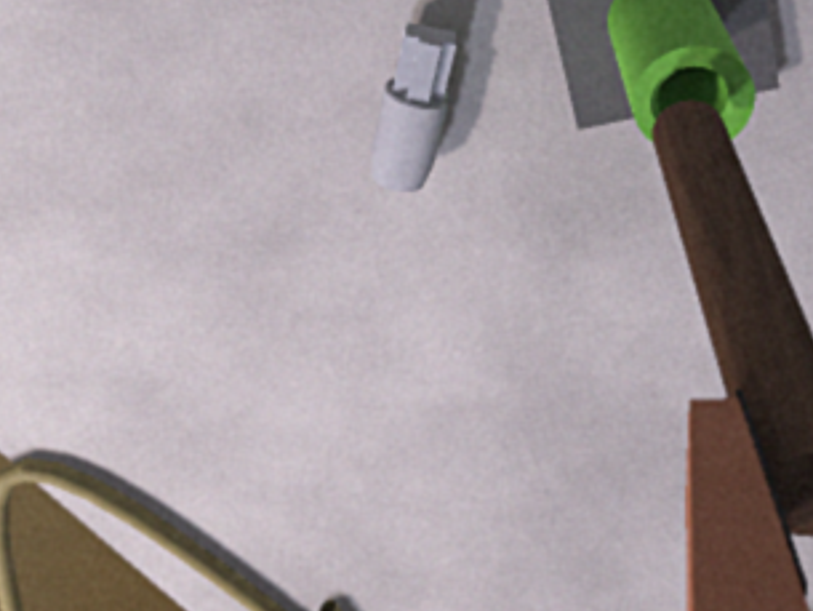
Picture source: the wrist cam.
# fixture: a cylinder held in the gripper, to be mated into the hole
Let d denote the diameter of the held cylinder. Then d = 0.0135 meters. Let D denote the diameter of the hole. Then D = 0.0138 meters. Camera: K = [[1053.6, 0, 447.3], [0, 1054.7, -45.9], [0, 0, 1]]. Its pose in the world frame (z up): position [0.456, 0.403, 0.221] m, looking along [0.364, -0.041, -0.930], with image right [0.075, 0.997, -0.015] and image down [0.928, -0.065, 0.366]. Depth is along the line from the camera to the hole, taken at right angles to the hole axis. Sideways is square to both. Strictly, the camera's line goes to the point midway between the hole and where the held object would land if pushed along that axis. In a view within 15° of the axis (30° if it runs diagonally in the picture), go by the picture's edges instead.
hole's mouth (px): (693, 101)
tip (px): (688, 132)
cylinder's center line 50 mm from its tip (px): (755, 322)
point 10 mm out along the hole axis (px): (704, 128)
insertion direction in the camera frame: [0.01, -0.37, 0.93]
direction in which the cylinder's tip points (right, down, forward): [0.02, -0.38, 0.92]
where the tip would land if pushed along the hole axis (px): (679, 108)

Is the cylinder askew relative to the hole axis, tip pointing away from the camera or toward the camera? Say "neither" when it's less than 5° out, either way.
neither

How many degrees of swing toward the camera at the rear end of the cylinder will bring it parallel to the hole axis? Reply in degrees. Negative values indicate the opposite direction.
0.7

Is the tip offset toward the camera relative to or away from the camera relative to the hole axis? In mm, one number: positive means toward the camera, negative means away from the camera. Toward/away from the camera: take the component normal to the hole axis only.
-0.4

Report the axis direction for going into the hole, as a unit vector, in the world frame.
[0.00, 0.00, -1.00]

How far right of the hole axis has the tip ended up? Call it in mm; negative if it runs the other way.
-3.0

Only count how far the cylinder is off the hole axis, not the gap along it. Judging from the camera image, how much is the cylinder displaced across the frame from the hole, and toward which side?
3.0 mm toward the left

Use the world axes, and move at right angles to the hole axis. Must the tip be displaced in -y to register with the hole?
no

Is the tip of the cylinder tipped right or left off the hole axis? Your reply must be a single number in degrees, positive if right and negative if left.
0.7

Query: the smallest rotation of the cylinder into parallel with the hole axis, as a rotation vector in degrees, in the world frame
[0, -1, 0]
